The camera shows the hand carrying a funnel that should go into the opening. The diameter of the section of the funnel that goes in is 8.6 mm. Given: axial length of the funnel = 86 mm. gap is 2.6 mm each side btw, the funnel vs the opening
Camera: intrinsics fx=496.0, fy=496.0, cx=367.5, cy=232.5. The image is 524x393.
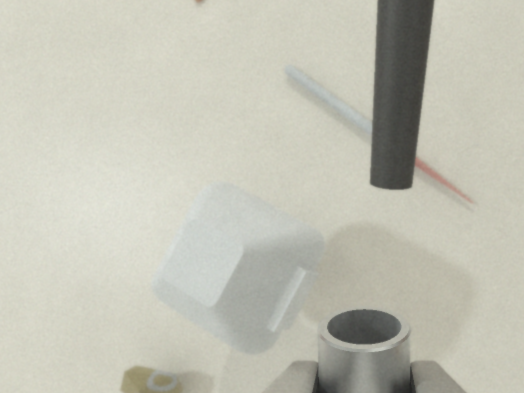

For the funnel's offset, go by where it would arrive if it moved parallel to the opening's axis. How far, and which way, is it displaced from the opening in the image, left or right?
4.5 mm right
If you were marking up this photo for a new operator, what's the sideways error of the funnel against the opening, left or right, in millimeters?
Right, 4.5 mm
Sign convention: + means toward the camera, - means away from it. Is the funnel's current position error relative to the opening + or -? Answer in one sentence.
The error is +.
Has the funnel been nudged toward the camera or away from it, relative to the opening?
Toward it
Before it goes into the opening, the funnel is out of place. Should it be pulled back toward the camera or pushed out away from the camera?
Pushed out
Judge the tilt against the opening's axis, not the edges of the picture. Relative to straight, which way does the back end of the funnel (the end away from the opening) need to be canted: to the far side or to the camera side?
Far side
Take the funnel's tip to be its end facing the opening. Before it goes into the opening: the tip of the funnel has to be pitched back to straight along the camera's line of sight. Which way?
Toward the lens
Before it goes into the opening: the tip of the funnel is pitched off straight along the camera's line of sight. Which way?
Away from the lens
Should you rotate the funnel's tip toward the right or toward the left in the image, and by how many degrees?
Toward the right, 4°
